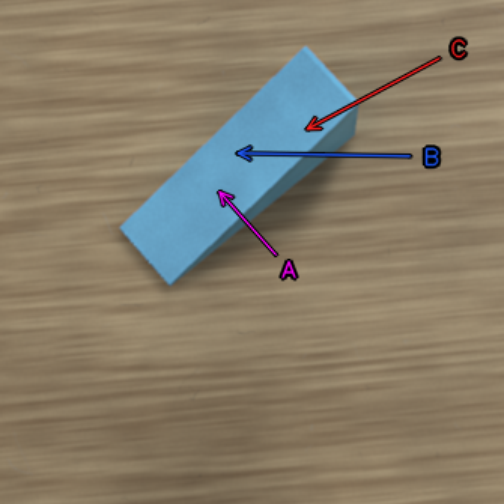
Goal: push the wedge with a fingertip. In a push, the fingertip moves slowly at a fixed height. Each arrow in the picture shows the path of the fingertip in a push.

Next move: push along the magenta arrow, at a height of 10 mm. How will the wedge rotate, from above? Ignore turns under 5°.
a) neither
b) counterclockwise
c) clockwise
c
